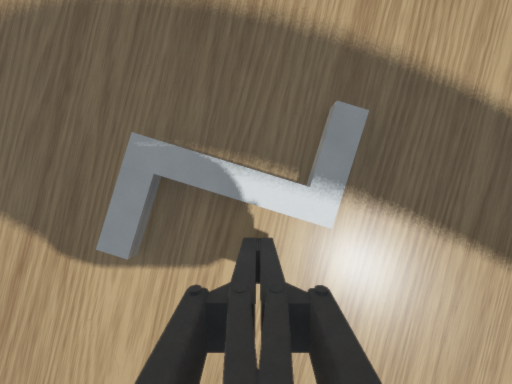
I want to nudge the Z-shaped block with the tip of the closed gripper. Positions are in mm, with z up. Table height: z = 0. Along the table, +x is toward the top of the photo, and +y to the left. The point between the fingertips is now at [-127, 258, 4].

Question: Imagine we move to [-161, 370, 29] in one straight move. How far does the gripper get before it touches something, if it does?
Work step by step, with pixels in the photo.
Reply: Path of the gripper's tip: [257, 252] to [26, 335]
Height above the table: 4 mm to 29 mm
Nothing is in the way.
Answer: All the way
